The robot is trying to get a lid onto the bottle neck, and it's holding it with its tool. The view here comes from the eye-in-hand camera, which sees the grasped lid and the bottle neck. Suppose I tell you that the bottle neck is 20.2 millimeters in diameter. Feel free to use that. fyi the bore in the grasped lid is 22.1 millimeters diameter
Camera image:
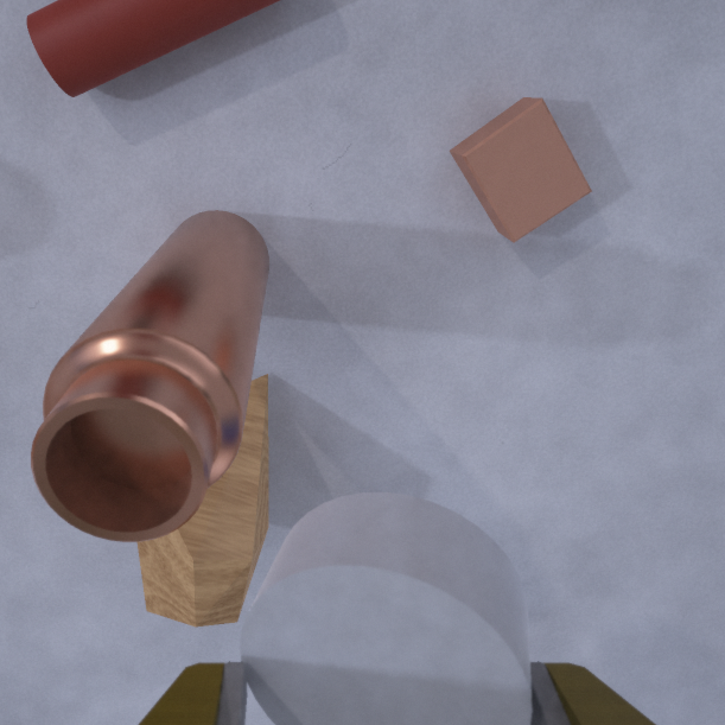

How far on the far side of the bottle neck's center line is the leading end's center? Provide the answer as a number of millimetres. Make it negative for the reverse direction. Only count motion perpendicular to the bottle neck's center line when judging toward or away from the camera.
+5.4

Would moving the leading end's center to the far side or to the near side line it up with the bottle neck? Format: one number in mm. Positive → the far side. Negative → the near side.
-5.4

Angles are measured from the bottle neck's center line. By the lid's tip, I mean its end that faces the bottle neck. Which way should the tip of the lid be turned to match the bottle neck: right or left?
Left

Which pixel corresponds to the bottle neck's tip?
x=119, y=473

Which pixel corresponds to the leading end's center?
x=395, y=597

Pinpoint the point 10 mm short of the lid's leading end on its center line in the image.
x=378, y=673

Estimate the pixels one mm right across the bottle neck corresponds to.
8.9

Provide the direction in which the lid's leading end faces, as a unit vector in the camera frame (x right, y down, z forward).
[0.29, -0.37, 0.88]

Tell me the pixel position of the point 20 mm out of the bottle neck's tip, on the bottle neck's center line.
x=56, y=605

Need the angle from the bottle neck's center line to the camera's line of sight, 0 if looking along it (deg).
37

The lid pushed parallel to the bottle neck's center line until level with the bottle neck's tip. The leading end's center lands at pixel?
x=384, y=536

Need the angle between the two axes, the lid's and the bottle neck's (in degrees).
17
